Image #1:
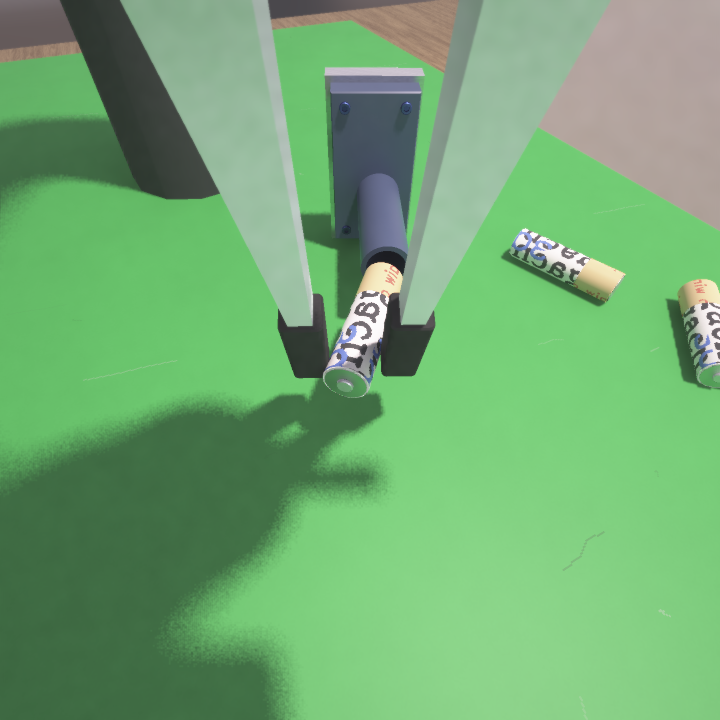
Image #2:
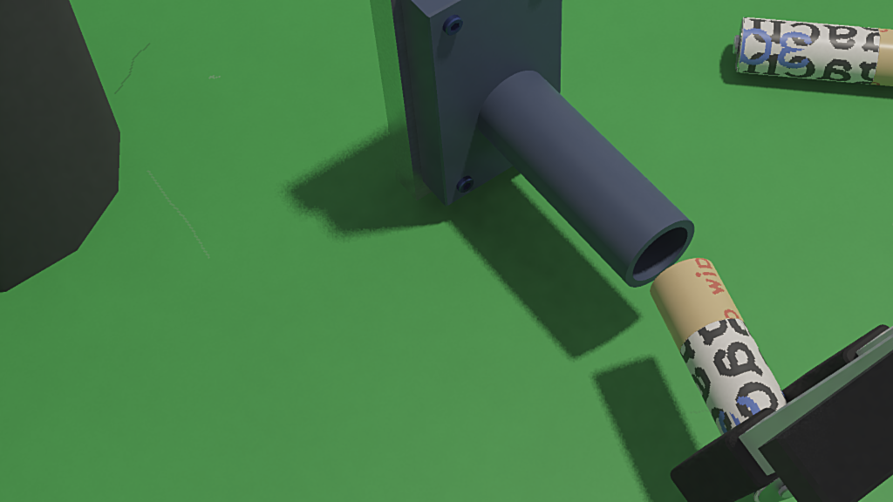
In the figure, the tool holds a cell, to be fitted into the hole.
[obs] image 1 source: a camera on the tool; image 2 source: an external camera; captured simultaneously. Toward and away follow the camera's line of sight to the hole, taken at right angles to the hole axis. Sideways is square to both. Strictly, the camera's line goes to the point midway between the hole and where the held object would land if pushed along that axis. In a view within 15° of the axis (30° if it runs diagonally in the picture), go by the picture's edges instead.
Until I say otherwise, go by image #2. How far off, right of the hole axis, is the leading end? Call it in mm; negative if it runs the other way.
-0.5
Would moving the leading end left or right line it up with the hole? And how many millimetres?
right, 0.5 mm
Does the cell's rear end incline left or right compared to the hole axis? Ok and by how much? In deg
left, 15°
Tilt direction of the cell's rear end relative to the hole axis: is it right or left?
left
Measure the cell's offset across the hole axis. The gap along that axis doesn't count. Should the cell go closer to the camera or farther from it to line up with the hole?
Farther
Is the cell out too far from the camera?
No
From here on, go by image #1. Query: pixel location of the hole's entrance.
[385, 267]
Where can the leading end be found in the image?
[384, 278]
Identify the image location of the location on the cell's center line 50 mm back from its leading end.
[345, 383]
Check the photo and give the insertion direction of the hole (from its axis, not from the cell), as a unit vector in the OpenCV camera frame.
[-0.03, -0.77, 0.64]
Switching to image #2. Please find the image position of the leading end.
[680, 278]
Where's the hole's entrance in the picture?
[660, 254]
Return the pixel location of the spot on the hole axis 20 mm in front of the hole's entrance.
[723, 318]
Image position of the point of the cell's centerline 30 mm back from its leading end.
[743, 397]
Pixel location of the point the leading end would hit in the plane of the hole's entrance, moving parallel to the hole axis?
[656, 253]
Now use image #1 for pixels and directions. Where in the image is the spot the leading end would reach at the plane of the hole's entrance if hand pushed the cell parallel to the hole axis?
[382, 264]
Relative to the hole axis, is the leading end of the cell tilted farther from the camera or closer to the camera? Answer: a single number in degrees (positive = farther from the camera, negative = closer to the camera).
3
